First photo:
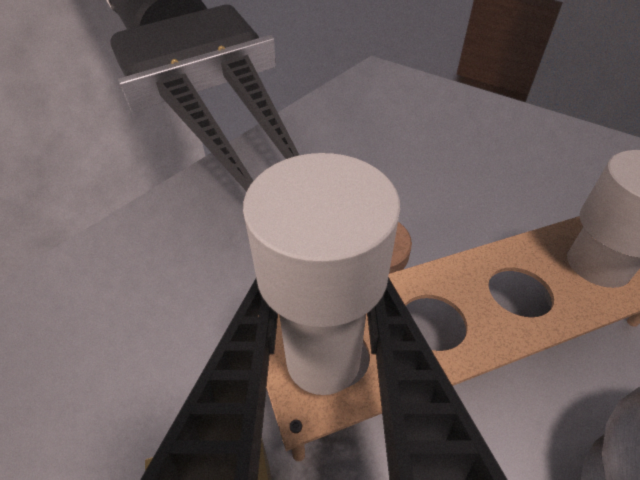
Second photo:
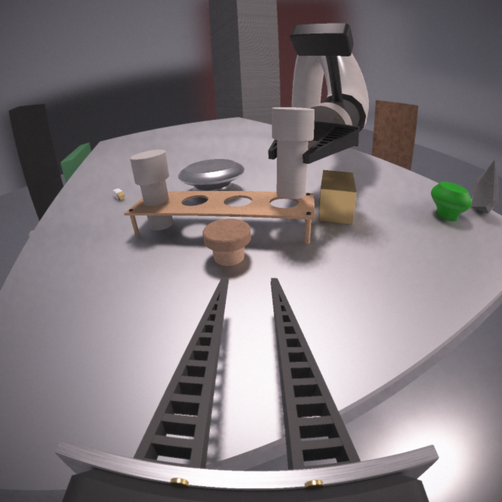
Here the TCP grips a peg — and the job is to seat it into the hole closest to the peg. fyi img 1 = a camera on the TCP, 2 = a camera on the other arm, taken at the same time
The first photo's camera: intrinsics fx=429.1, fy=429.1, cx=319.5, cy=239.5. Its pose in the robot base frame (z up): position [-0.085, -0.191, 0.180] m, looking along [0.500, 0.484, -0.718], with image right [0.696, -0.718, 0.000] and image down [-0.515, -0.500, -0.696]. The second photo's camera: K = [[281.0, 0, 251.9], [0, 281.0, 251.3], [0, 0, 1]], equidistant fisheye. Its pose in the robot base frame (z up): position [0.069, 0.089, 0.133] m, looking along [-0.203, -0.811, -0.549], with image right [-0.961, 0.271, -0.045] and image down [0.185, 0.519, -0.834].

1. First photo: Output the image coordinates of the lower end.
(323, 358)
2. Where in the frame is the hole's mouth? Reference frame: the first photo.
(334, 355)
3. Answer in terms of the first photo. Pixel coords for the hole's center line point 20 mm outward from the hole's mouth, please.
(336, 326)
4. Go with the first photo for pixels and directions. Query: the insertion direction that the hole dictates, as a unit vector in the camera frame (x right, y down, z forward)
[0.00, 0.70, 0.72]
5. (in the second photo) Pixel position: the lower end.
(290, 193)
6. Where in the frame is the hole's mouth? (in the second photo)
(284, 201)
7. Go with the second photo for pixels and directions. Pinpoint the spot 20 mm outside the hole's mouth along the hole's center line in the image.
(284, 181)
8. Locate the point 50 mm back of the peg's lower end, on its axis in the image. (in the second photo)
(292, 141)
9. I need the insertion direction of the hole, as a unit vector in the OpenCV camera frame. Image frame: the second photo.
[0.05, 0.83, 0.55]
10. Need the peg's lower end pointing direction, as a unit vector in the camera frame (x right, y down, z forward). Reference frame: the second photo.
[0.02, 0.85, 0.53]
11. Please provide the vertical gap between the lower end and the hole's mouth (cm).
0.70 cm
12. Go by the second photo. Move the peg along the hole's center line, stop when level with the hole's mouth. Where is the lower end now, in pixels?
(290, 200)
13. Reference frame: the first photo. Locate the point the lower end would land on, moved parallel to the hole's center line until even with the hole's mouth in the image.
(323, 367)
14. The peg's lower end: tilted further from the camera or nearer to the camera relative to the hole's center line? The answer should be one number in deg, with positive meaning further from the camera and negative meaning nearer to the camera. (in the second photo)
-2
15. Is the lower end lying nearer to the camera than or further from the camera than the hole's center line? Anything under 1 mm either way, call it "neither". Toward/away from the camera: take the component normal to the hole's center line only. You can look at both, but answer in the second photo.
further
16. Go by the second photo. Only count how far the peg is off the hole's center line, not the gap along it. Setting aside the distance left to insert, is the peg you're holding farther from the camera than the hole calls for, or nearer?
Farther
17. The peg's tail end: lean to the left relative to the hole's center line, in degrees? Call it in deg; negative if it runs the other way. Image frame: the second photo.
-1
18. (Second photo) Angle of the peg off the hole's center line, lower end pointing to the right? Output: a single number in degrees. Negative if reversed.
-1
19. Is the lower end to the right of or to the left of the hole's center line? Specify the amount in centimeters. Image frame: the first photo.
left, 0.42 cm
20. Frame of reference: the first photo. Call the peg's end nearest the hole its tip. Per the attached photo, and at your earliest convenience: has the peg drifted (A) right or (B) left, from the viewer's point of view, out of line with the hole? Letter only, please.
B
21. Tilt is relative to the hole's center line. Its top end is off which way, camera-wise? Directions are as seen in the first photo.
Toward the camera.
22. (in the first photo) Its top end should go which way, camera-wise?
Away from the camera.
